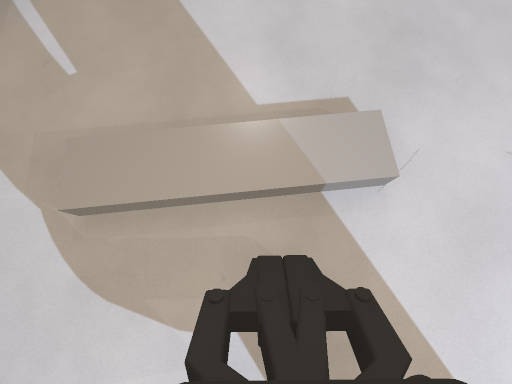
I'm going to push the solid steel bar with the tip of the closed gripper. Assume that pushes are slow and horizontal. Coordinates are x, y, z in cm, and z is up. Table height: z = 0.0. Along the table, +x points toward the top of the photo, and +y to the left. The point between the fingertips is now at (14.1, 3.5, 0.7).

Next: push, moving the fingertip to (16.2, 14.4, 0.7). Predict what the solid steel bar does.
It slides along with almost no turn.
